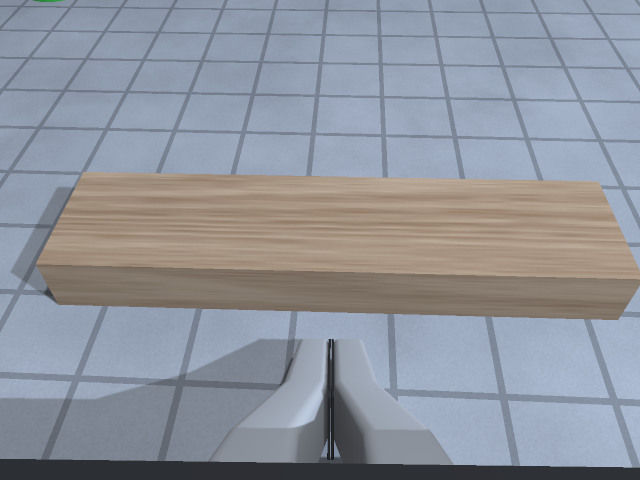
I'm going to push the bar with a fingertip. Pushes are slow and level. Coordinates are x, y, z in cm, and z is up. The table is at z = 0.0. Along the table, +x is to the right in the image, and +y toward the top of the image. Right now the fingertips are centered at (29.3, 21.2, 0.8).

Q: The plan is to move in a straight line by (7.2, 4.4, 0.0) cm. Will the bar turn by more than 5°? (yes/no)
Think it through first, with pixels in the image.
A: The push goes from (331, 366) to (546, 249).
In the image, it goes mostly right.
The center of mass is at (335, 241). Projected to the push's height, it's at (334, 245).
The push's line passes below the center of mass.
Pushing right, below the center of mass, turns it counterclockwise.
Answer: yes

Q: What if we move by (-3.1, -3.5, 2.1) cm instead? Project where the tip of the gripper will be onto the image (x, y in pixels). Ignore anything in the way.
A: (186, 461)

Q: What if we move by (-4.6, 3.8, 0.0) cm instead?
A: (188, 266)
